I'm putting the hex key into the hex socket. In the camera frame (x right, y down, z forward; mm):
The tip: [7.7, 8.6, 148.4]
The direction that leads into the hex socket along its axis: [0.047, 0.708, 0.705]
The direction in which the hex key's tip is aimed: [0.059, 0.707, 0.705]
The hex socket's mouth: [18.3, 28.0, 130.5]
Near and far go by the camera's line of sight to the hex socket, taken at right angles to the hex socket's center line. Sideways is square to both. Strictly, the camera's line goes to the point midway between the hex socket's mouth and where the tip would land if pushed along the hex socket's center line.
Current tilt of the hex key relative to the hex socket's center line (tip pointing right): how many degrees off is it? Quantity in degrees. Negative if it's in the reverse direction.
+1
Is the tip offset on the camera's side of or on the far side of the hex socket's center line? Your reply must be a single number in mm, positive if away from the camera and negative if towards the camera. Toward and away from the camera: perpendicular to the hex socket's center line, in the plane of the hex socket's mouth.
+25
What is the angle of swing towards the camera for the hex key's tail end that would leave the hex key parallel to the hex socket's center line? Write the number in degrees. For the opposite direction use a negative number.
0
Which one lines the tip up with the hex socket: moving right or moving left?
Right
